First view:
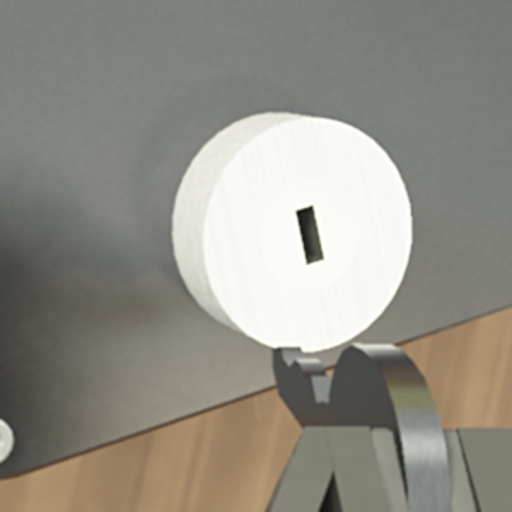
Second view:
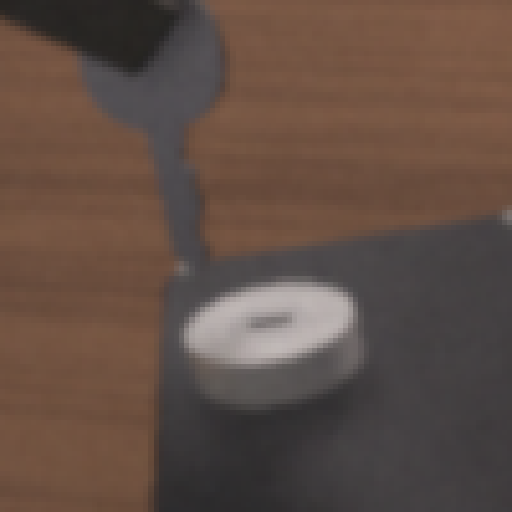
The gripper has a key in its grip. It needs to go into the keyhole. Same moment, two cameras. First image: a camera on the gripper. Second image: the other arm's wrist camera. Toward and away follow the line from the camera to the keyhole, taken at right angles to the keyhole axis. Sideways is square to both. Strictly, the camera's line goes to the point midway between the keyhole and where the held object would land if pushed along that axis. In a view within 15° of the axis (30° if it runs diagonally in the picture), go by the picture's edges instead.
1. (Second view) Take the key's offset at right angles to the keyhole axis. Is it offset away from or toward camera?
Away
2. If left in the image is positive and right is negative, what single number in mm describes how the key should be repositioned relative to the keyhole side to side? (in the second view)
-8.5 mm
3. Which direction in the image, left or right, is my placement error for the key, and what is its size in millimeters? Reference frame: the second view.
Left, 8.5 mm
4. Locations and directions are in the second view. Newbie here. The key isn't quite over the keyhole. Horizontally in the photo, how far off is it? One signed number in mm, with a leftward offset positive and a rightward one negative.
+8.5 mm
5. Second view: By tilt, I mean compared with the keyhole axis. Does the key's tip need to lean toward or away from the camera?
It needs to lean away from the camera.
